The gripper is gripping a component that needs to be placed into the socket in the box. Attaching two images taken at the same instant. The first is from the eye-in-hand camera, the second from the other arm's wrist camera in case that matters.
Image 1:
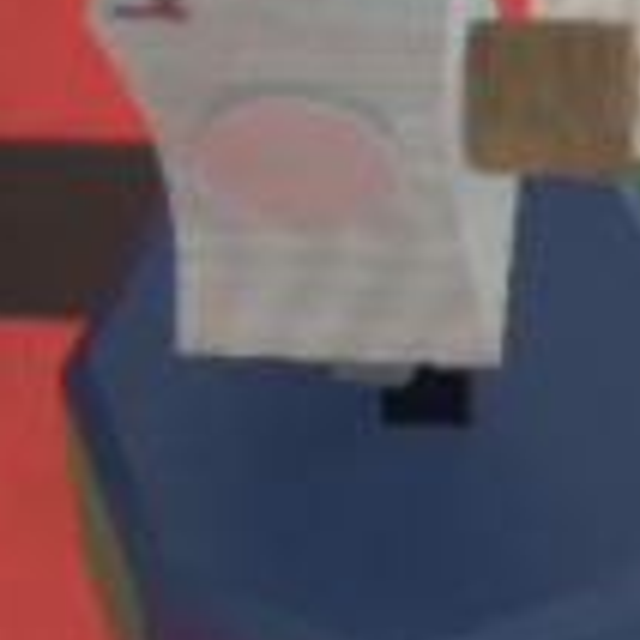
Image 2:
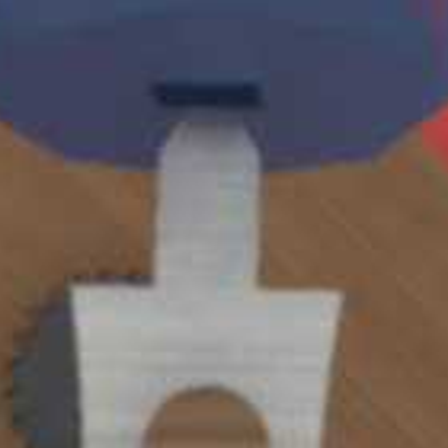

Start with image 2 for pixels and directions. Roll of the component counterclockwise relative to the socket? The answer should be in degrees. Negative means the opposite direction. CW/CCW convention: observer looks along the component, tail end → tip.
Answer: -6
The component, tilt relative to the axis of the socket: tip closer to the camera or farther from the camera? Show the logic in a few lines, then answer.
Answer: Tip at (210, 111)
20 mm back along its center line: (202, 337)
If it were straight, that would be at (203, 332)
The difference has a component of 6.4 px farther from the camera
At about 2.68 px/mm, that's 6.4 / 2.68 = 2.4 mm
Its tail end leans asin(2.4 / 20) = 7° that way, so its tip points closer to the camera
Answer: Closer
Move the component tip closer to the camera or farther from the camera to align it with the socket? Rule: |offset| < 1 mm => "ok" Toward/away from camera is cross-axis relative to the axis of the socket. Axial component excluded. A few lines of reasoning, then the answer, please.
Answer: Image 2: tip at (210, 111), socket at (206, 97)
Image 1: tip at (387, 360), socket at (424, 361)
Let g be the gap along the axis, d the offset away from image 2's camera, and s the offset to the right in image 2
s ≈ 0.4 mm
In image 2 it looks 1.2 mm out along the axis: 0.93 g + 0.36 d = 1.2
In image 1 it looks -2.6 mm across the axis (right is positive): -1.0 d - 0.05 s = -2.6
Solving: g = 0.3 mm, d = 2.6 mm
Answer: Closer
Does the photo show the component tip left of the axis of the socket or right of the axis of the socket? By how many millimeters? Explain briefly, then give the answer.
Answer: Tip at (210, 111), socket at (206, 97)
Gap along the axis ≈ 0.3 mm
Pushed straight in, it lands at (210, 107)
Its miss has a component of 3.9 px right
Scale that way ≈ 11.17 px/mm
Offset = 3.9 / 11.17 = 0.3 mm
Answer: 0.3 mm right
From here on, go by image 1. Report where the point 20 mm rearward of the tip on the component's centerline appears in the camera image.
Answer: (353, 187)
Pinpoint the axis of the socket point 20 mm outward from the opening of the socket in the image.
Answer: (430, 191)
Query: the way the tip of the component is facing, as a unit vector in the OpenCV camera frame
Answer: [0.12, 0.72, 0.68]
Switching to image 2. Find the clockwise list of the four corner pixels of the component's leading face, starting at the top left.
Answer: (188, 107), (233, 108), (231, 115), (187, 113)
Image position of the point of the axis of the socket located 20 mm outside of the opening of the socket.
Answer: (199, 321)
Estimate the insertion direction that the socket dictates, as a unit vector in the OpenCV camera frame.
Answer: [0.00, -0.90, 0.44]
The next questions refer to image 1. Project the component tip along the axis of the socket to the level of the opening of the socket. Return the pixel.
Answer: (387, 363)
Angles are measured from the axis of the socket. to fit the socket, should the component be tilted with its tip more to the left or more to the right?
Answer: left
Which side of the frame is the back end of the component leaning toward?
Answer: Left
